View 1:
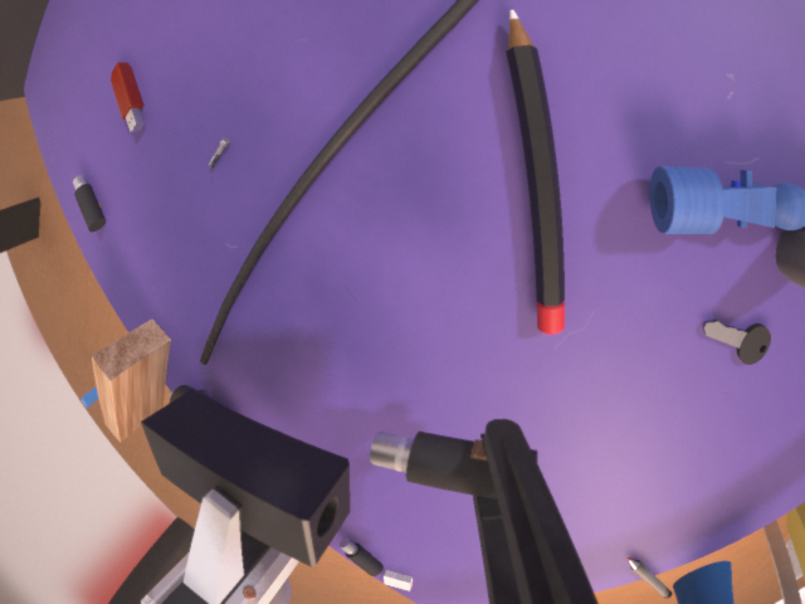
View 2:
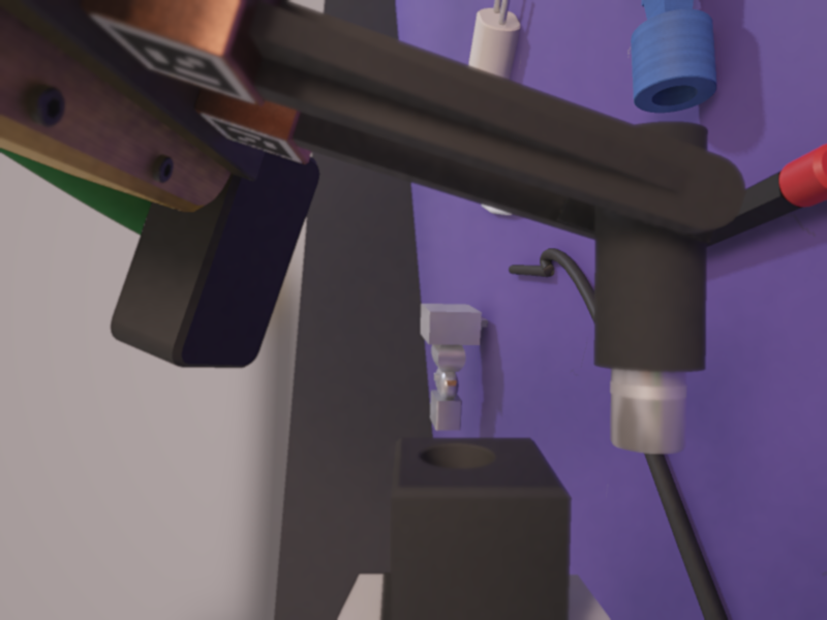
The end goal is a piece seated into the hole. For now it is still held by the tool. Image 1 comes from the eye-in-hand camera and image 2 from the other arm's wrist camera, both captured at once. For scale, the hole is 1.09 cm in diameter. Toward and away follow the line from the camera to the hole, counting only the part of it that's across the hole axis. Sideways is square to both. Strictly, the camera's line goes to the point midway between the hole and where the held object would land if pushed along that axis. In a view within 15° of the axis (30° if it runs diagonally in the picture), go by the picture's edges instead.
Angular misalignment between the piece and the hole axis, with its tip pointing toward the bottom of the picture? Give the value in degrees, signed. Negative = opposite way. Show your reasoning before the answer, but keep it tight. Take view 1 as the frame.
Tip at [376, 447]
30 mm back along its center line: [475, 468]
If it were straight, that would be at [473, 474]
The difference has a component of 5.4 px toward the top of the picture
At about 3.39 px/mm, that's 5.4 / 3.39 = 1.6 mm
Its tail end leans asin(1.6 / 30) = 3° that way, so its tip points toward the bottom of the picture
Answer: 3
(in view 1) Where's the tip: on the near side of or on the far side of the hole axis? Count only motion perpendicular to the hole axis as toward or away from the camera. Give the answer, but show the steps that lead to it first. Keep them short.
View 1: tip at [376, 447], hole at [328, 517]
View 2: tip at [647, 445], hole at [456, 455]
Let g be the gap along the axis, d the offset away from view 1's camera, and s the offset downward in view 1
s ≈ -23.4 mm
In view 1 it looks 5.1 mm out along the axis: 0.95 g + 0.3 d + 0.04 s = 5.1
In view 2 it looks 28.6 mm across the axis (right is positive): 0.68 d - 0.73 s = 28.6
Solving: g = 1.0 mm, d = 16.9 mm
Answer: Far side
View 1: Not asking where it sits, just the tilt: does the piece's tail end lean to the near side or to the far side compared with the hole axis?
Near side
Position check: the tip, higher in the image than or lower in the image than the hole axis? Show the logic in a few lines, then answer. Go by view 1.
Tip at [376, 447], hole at [328, 517]
Gap along the axis ≈ 1.0 mm
Pushed straight in, it lands at [373, 446]
Its miss has a component of 82.0 px toward the top of the picture
Scale that way ≈ 3.5 px/mm
Offset = 82.0 / 3.5 = 23.4 mm
Answer: Higher
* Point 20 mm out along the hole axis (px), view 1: [404, 545]
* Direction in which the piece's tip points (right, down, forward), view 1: [-0.95, -0.11, 0.30]
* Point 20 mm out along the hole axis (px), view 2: [457, 321]
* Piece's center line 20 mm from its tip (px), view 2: [648, 313]
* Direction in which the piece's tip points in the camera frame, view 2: [-0.01, 1.00, 0.01]
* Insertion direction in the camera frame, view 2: [0.00, 1.00, 0.09]
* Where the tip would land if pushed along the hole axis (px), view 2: [647, 451]
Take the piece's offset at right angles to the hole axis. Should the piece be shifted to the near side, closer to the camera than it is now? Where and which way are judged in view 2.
Yes
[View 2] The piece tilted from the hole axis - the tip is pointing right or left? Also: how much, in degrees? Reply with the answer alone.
1° right
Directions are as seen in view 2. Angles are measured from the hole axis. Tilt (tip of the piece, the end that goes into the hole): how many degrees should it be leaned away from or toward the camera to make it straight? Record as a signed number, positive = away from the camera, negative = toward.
4°
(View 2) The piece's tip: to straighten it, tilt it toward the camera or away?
Away, by 4°.
